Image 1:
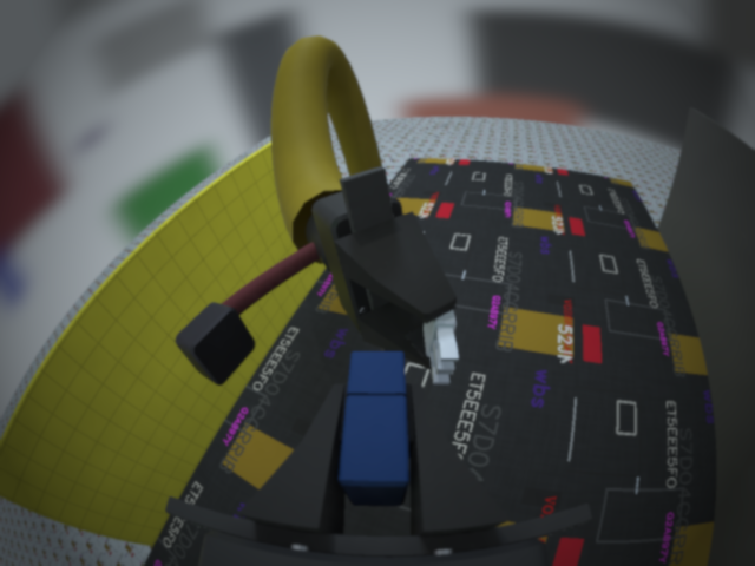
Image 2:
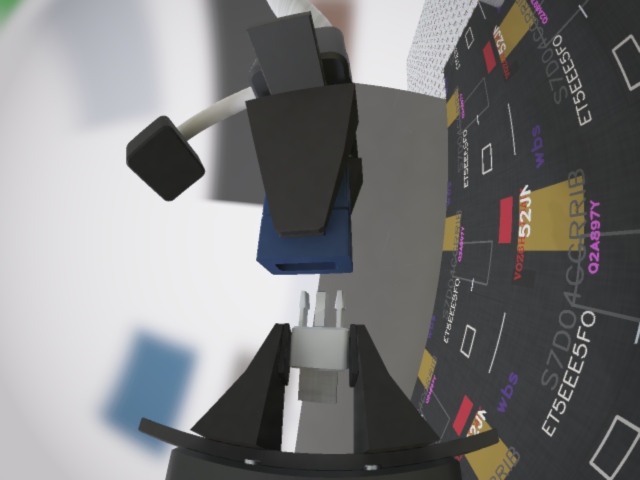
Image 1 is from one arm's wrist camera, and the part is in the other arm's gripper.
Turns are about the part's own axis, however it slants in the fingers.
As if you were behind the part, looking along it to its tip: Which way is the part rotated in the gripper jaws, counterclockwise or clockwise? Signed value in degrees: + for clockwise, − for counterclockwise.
-11.6
